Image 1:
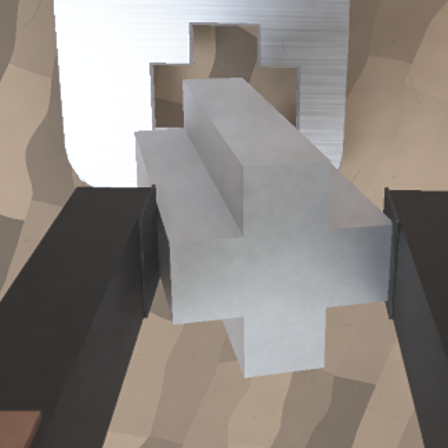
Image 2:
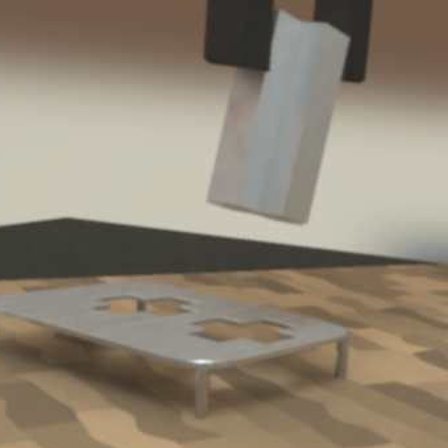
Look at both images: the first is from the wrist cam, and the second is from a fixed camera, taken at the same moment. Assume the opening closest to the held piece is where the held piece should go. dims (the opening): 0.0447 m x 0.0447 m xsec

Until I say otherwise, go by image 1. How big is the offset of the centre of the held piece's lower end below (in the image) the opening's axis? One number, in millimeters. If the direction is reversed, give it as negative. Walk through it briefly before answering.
Leading end at (214,155), opening at (225,98)
Gap along the axis ≈ 47.5 mm
Pushed straight in, it lands at (226,113)
Its miss has a component of 14.8 px toward the bottom of the picture
Scale that way ≈ 3.15 px/mm
Offset = 14.8 / 3.15 = 4.7 mm
=> 4.7
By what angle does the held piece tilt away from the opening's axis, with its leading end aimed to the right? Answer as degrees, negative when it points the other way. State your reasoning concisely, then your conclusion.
Leading end at (214,155)
50 mm back along its center line: (255,223)
If it were straight, that would be at (194,224)
The difference has a component of 61.2 px to the right
At about 4.97 px/mm, that's 61.2 / 4.97 = 12.3 mm
Its back end leans asin(12.3 / 50) = 14° that way, so its leading end points to the left
=> -14
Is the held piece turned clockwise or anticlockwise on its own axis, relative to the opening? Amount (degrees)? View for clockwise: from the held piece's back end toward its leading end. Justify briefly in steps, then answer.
Across its leading end, its midline runs from (135,160) to (288,151)
Matched to the opening, that would run from (135,159) to (288,151)
So it's rolled about 0°
=> 0°
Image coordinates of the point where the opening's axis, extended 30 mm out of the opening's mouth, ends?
(218,121)
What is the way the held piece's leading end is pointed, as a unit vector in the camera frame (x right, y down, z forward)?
[-0.27, -0.34, 0.90]
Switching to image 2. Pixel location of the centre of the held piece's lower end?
(256,213)
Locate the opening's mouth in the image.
(242,328)
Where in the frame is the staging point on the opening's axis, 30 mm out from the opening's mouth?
(245,255)
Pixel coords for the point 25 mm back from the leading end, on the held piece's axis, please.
(270,151)
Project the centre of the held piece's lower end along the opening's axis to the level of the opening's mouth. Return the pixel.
(251,330)
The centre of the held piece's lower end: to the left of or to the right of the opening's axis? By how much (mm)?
3.6 mm right
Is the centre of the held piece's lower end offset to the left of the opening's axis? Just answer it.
No
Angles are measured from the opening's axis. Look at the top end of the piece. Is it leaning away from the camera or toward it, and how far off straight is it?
Away from the camera, 10 degrees
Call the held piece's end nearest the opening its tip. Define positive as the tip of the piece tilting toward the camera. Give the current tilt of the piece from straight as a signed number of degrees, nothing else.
10
